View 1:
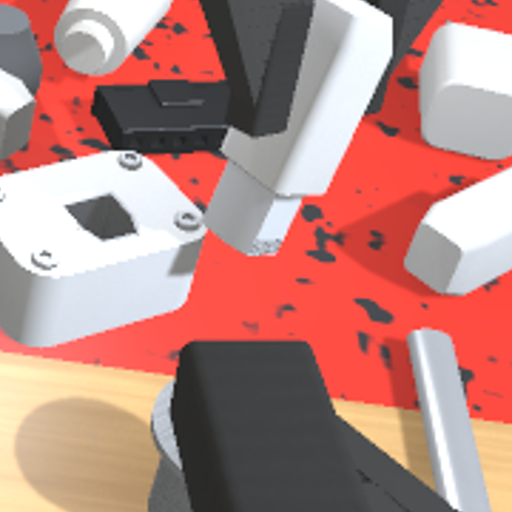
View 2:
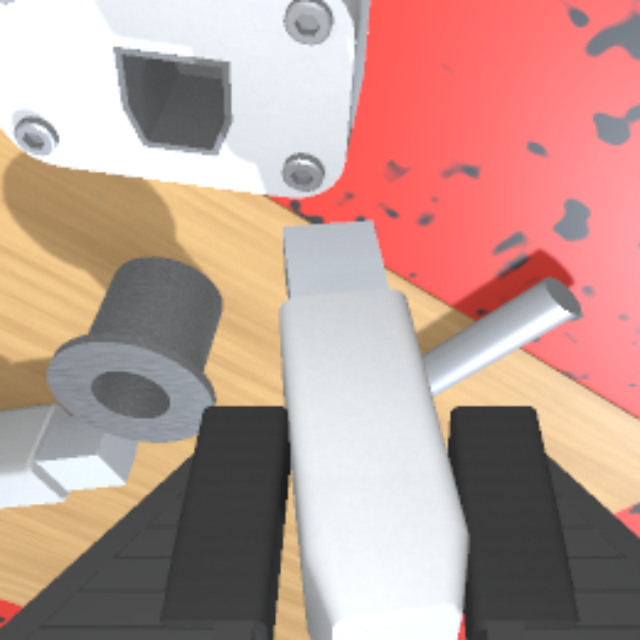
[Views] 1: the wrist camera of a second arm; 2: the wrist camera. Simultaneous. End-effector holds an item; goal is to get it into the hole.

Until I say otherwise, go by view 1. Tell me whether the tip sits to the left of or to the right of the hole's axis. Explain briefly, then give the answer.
Tip at (240, 238), hole at (103, 218)
Gap along the axis ≈ 4.3 mm
Pushed straight in, it lands at (236, 253)
Its miss has a component of 137.7 px to the right
Scale that way ≈ 4.74 px/mm
Offset = 137.7 / 4.74 = 29.1 mm
So: right
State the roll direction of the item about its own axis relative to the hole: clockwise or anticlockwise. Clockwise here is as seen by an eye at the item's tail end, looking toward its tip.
anticlockwise
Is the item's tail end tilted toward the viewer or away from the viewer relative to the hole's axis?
away
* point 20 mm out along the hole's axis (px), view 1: (120, 145)
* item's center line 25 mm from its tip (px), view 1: (287, 136)
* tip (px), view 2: (327, 258)
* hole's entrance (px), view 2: (176, 105)
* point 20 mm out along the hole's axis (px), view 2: (128, 208)
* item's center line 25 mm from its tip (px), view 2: (351, 395)
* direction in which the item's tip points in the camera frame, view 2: [-0.15, -0.66, 0.73]
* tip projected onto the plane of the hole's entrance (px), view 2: (331, 237)
